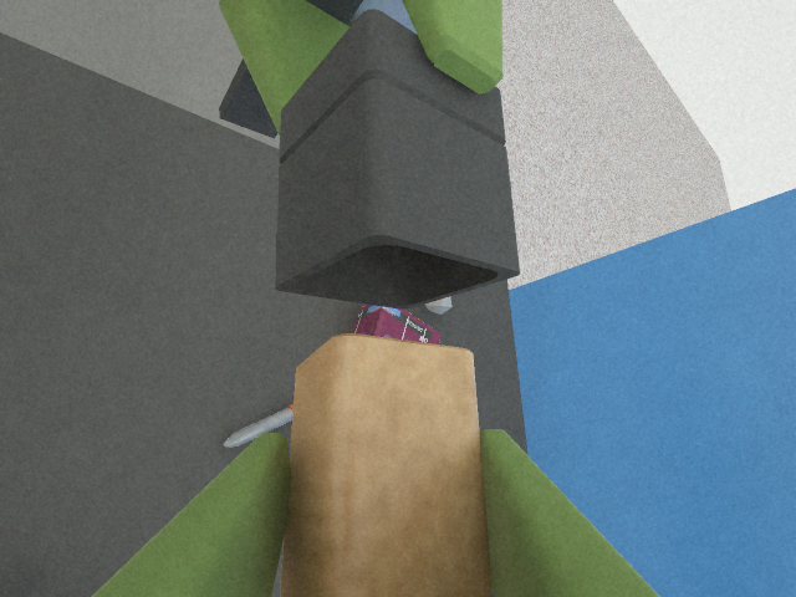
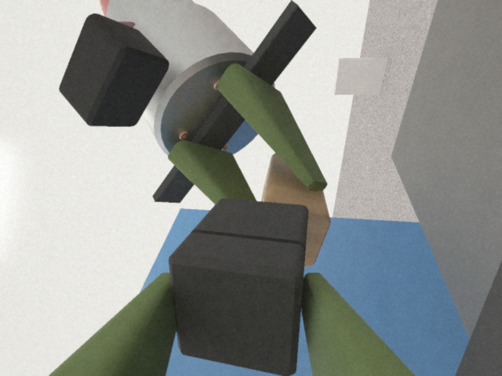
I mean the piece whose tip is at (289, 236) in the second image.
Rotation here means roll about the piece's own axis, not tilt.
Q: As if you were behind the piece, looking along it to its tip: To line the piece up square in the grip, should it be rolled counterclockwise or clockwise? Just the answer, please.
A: counterclockwise
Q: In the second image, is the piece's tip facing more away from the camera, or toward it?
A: toward
